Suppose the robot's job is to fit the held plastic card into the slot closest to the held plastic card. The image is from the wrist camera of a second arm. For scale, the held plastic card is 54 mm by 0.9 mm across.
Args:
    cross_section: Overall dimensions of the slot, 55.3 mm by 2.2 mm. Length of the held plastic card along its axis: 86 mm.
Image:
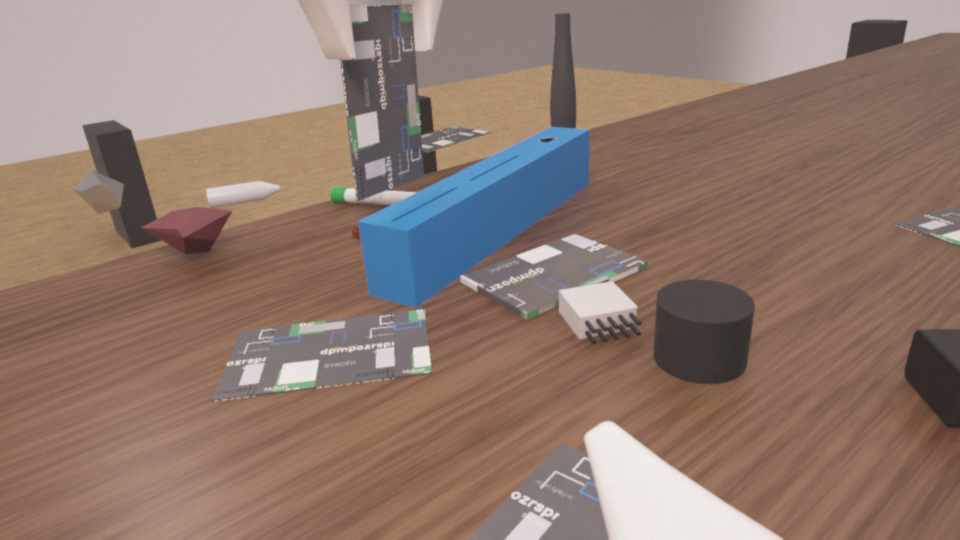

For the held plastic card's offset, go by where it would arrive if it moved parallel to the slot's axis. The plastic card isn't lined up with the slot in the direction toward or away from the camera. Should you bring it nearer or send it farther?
Nearer
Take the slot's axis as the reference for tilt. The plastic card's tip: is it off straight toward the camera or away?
Toward, by 3°.
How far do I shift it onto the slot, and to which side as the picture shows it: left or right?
16.5 mm to the right
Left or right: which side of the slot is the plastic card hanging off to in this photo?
left
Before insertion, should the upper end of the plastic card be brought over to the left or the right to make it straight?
left
